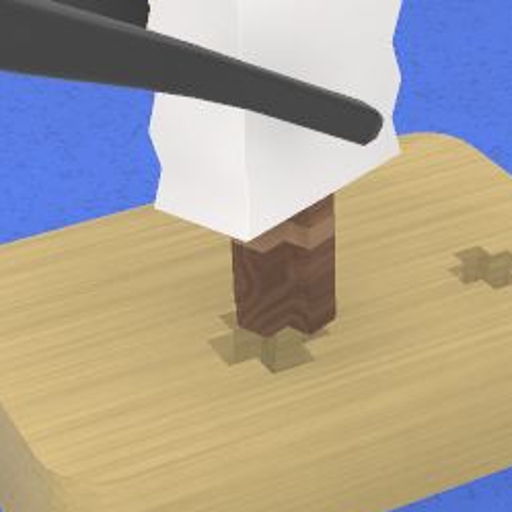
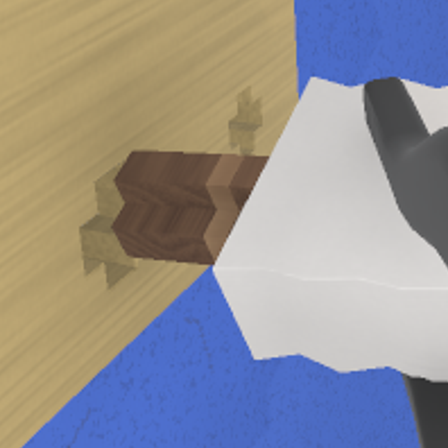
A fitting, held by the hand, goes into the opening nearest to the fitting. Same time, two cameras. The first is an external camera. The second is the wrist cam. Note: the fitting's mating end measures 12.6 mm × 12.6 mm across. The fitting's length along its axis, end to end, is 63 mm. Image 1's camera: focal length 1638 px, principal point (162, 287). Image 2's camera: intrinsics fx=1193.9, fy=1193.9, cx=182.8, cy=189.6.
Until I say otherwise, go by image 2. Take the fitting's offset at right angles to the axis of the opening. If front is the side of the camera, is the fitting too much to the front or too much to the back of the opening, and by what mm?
Too much to the back, 2 mm.

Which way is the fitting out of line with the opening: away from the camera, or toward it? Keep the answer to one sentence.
It is out of line away from the camera.

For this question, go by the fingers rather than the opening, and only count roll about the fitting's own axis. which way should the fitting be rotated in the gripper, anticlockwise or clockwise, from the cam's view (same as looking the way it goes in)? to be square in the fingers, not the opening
clockwise

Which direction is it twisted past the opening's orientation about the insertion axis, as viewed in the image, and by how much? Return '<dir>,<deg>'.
counterclockwise,21

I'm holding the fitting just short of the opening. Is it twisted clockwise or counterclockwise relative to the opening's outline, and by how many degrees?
Counterclockwise, 21 degrees.

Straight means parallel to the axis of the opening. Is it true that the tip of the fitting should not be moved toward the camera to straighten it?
No

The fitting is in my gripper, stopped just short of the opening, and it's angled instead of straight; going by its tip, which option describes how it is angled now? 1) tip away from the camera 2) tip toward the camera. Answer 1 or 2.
1

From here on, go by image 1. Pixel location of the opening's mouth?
(267, 335)

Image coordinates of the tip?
(284, 313)

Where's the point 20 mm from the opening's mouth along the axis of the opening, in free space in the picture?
(269, 199)

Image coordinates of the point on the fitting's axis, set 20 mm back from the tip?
(279, 170)

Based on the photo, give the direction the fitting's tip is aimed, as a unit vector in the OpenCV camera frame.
[0.06, 0.87, 0.49]

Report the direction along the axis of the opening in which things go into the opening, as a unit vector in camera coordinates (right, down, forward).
[0.02, 0.83, 0.56]

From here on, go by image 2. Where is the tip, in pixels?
(140, 203)

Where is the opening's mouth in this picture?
(117, 226)

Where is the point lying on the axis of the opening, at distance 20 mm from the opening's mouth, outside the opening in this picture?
(272, 256)

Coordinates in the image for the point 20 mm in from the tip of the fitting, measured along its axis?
(294, 214)

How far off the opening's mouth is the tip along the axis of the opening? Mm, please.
1 mm

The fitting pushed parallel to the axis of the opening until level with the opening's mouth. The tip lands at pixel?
(131, 201)

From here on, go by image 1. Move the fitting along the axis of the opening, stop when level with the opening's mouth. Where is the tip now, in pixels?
(284, 321)

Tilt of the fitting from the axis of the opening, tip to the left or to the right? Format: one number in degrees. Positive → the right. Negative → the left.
3
